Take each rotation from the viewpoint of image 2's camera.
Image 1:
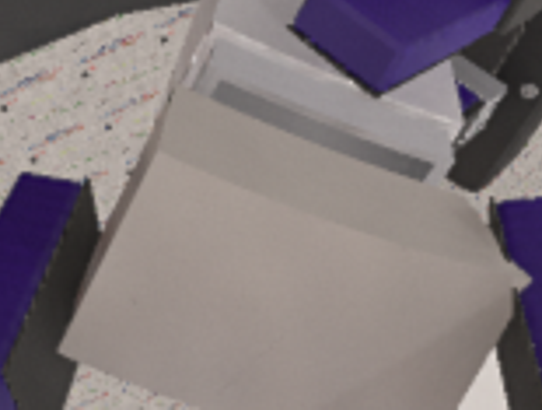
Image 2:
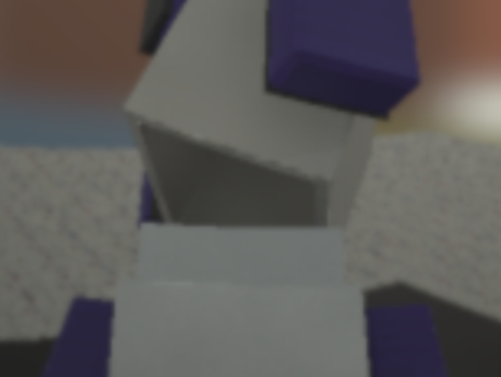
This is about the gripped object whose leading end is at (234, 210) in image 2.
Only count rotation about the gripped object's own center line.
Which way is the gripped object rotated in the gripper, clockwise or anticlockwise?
Anticlockwise
